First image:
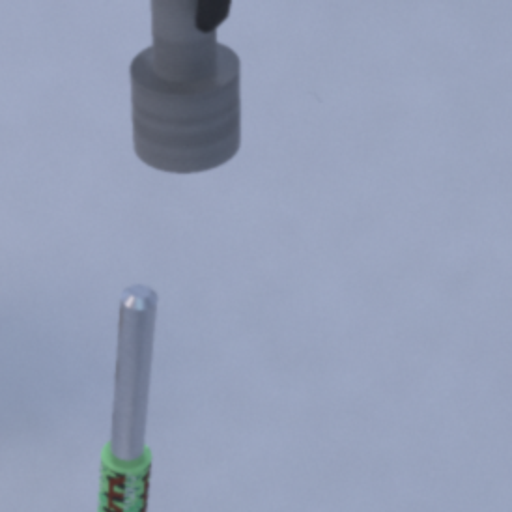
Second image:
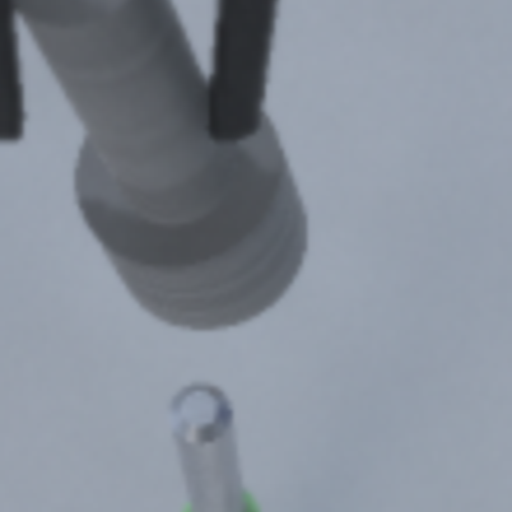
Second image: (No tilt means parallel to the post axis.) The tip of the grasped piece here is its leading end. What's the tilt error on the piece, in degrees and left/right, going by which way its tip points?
8° right

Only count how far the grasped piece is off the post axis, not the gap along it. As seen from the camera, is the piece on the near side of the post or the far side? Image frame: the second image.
far

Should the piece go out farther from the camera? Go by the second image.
No

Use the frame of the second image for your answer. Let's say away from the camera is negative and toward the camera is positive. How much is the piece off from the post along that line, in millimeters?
-4 mm

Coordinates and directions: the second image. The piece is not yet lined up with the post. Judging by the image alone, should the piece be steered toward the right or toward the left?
Toward the left

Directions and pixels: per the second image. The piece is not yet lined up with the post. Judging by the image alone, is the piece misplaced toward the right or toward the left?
Toward the right

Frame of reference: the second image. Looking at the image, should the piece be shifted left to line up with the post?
Yes
